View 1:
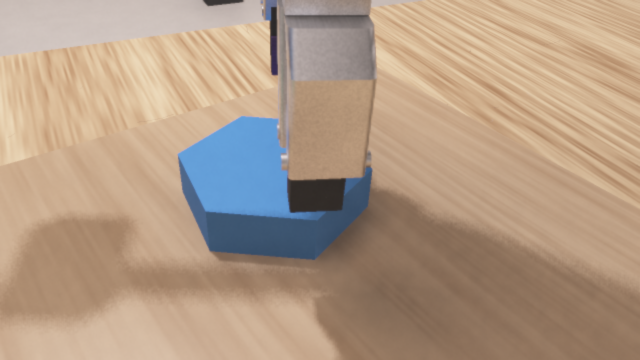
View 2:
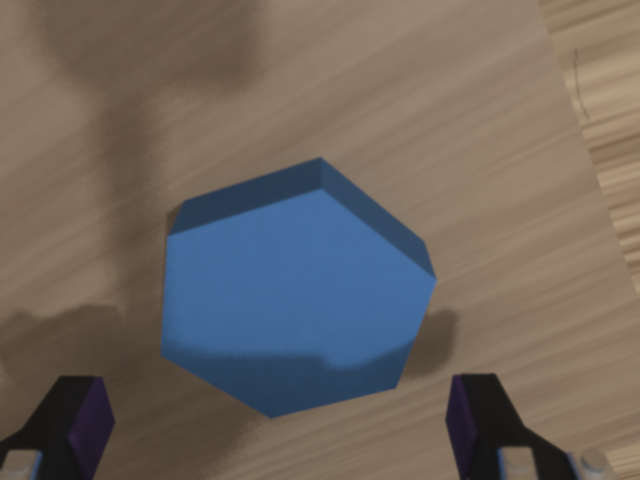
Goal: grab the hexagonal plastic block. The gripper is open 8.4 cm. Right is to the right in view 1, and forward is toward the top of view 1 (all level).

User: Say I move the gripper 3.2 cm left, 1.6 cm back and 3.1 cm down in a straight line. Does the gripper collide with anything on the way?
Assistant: Yes.
